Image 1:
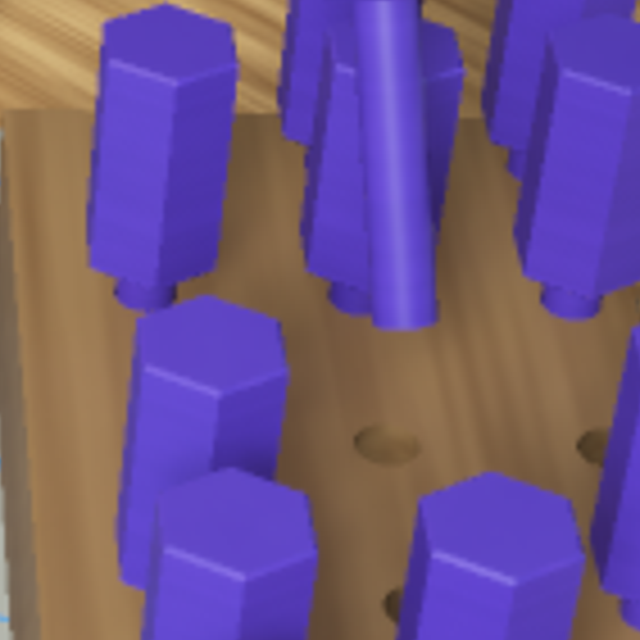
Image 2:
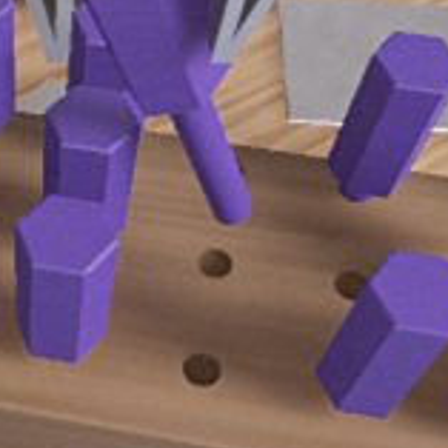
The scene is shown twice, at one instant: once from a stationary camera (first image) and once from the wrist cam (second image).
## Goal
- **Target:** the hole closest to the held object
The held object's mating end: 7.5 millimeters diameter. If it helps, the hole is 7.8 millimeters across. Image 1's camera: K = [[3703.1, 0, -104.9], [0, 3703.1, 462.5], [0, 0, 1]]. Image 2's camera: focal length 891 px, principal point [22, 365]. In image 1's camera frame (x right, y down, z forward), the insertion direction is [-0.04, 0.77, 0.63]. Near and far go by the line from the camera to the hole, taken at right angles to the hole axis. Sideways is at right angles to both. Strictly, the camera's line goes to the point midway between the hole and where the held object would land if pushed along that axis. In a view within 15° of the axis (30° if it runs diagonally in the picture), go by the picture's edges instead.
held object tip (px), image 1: [405, 321]
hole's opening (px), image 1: [386, 444]
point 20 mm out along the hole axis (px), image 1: [408, 310]
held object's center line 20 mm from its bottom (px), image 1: [394, 152]
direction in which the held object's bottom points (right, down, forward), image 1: [0.10, 0.96, 0.28]
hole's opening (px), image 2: [214, 263]
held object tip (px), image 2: [232, 208]
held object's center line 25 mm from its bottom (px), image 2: [200, 130]
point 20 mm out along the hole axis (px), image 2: [234, 203]
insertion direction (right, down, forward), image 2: [0.00, 0.49, 0.87]
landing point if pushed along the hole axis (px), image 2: [214, 263]
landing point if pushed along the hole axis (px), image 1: [386, 444]

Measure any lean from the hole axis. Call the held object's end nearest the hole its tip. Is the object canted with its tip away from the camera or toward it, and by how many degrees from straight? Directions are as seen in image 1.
Tip toward the camera, 22°

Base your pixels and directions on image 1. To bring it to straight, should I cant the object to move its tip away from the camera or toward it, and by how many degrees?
Tip away from the camera, 22°

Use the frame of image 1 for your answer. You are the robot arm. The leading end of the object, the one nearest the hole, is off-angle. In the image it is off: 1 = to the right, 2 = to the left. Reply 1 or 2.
1

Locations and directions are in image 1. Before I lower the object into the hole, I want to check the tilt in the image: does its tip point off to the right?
Yes

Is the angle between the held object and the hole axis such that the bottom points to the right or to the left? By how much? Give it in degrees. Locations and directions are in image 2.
right, 22°

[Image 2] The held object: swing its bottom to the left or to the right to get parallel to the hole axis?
left

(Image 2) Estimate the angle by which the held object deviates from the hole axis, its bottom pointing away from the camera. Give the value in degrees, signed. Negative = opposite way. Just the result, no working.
11
